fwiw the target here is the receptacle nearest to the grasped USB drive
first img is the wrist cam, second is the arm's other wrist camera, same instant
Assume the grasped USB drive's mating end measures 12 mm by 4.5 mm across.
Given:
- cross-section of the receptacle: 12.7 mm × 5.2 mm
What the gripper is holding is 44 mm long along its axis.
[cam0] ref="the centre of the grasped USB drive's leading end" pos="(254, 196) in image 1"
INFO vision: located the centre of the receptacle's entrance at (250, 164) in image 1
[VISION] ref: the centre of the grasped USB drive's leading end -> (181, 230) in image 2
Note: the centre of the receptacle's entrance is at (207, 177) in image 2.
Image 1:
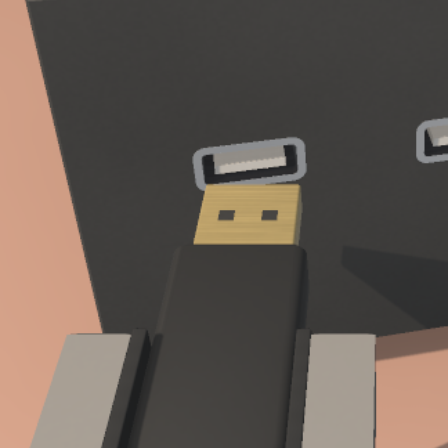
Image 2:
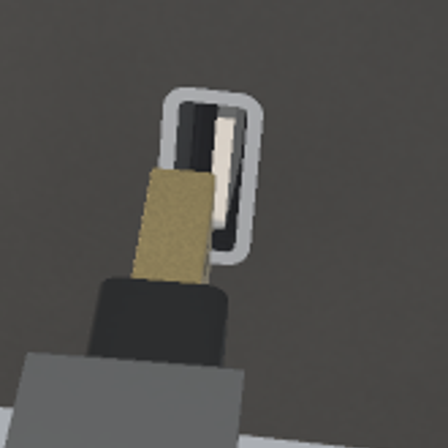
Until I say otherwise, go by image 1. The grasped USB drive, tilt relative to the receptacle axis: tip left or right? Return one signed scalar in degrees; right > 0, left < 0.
+11.6

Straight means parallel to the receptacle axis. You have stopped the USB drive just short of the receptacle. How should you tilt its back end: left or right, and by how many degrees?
Right, 11.6°

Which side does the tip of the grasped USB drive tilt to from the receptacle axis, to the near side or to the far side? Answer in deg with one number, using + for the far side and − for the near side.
-2.4

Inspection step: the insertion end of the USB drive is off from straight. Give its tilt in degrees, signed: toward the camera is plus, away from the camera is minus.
2.4°

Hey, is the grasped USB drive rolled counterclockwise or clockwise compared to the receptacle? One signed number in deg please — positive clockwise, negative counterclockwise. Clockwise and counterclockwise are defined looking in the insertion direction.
-0.2

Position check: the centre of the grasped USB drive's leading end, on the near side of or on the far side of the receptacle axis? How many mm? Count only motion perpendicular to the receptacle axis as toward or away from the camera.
Near side, 0.9 mm

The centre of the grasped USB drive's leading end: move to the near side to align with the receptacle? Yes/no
No
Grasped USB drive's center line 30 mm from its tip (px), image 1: (222, 398)
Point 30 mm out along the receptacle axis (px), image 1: (273, 334)
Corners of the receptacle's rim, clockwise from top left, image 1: (200, 155), (296, 143), (298, 173), (204, 185)
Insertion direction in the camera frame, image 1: [-0.20, -0.53, 0.82]
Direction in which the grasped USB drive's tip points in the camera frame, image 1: [0.00, -0.58, 0.81]
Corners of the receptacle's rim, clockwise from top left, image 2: (179, 99), (248, 108), (234, 252), (167, 244)
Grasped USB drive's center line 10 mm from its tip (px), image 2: (164, 335)
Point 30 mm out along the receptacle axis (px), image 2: (141, 430)
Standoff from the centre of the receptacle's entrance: 7.7 mm
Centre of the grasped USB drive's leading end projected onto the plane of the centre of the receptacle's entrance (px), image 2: (195, 176)
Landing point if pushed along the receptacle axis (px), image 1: (249, 159)

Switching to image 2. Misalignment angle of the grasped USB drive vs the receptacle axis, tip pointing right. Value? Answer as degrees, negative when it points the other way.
-4.3
